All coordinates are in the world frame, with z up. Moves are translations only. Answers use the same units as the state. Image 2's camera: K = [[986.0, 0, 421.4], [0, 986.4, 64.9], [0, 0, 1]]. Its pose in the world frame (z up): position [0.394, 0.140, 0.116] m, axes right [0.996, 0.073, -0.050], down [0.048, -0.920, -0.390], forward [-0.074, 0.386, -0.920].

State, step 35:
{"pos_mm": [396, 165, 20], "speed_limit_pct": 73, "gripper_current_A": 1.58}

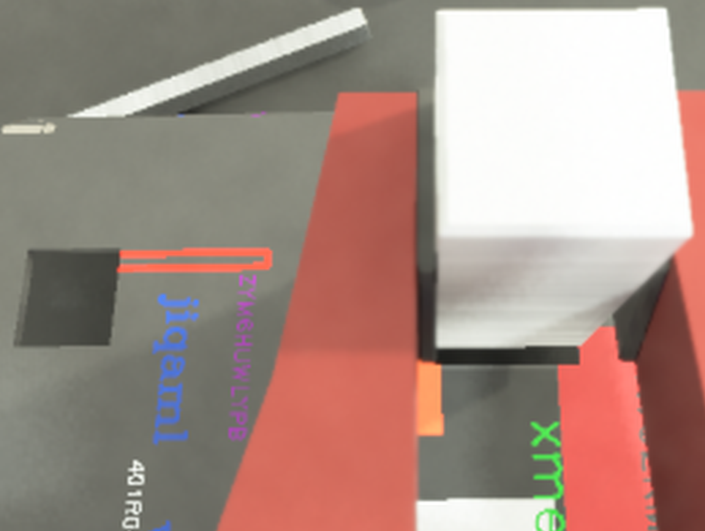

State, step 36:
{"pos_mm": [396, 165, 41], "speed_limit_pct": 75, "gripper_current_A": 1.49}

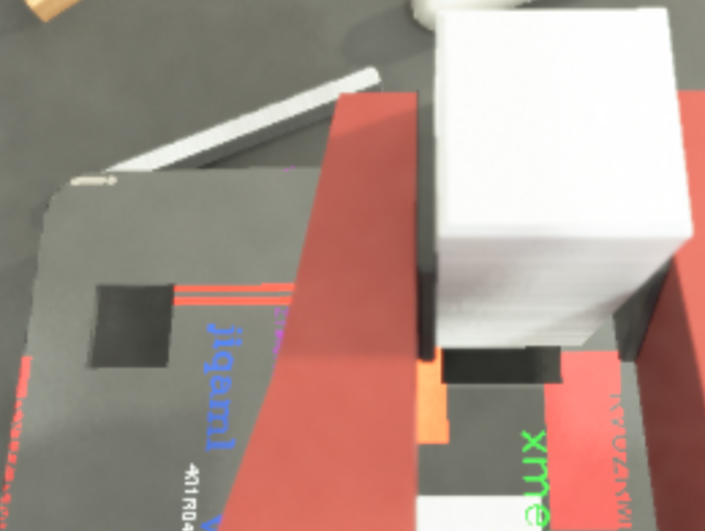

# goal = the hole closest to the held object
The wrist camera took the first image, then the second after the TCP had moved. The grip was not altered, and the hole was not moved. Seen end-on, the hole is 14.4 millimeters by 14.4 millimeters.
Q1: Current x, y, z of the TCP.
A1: [396, 165, 41]
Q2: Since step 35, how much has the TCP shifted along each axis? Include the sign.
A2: [0, 0, 21]
